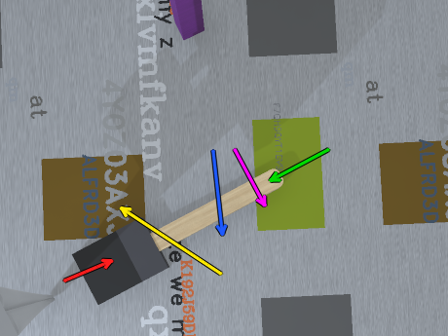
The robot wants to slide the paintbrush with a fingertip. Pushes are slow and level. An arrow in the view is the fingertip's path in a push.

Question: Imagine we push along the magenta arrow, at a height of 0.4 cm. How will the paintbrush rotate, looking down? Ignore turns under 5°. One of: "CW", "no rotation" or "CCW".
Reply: CW
